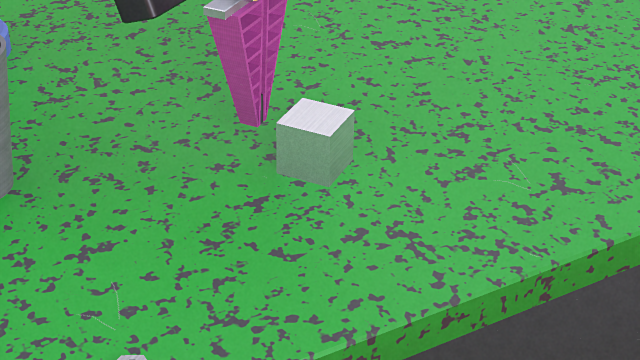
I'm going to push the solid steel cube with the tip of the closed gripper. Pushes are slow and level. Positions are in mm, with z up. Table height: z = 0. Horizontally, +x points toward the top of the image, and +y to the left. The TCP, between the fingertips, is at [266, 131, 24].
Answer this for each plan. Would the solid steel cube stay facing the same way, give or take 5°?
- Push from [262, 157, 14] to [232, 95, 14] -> No.
